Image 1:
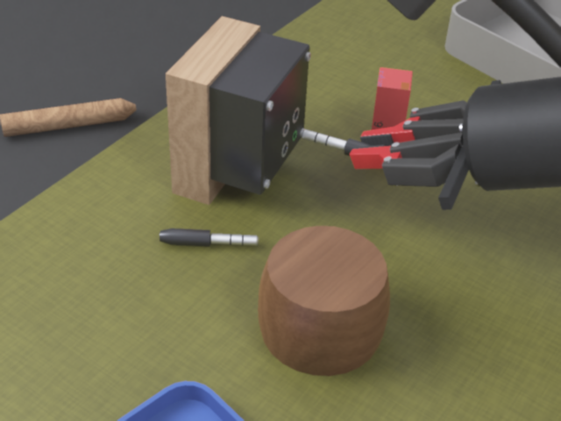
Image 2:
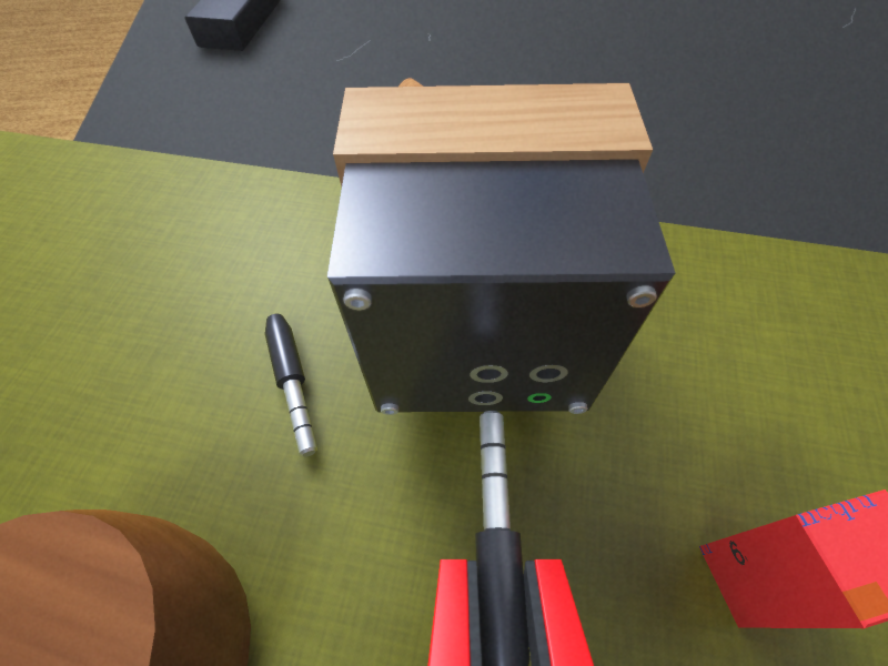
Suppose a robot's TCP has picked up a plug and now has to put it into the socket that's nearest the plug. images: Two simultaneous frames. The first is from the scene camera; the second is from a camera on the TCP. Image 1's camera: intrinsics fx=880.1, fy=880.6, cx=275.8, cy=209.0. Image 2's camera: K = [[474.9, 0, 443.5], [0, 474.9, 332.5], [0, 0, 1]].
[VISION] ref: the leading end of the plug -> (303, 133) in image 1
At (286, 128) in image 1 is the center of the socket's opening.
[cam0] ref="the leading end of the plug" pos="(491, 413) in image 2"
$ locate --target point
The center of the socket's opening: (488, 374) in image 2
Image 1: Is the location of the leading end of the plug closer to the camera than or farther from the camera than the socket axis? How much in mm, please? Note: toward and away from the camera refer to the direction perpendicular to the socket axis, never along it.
0 mm
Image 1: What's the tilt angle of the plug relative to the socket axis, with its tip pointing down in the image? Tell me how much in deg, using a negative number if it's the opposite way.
-0.1
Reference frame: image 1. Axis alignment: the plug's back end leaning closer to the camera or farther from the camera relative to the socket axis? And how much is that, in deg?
0.1° closer
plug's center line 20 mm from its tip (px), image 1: (332, 142)
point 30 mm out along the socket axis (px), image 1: (329, 141)
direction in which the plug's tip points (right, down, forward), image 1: [-0.92, -0.29, 0.28]
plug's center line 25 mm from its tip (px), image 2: (496, 511)
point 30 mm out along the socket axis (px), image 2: (494, 482)
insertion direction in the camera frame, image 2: [0.00, -0.85, 0.53]
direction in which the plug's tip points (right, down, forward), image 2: [0.00, -0.85, 0.53]
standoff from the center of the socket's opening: 12 mm
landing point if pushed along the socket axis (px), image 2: (488, 374)
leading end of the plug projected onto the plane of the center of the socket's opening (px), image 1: (286, 128)
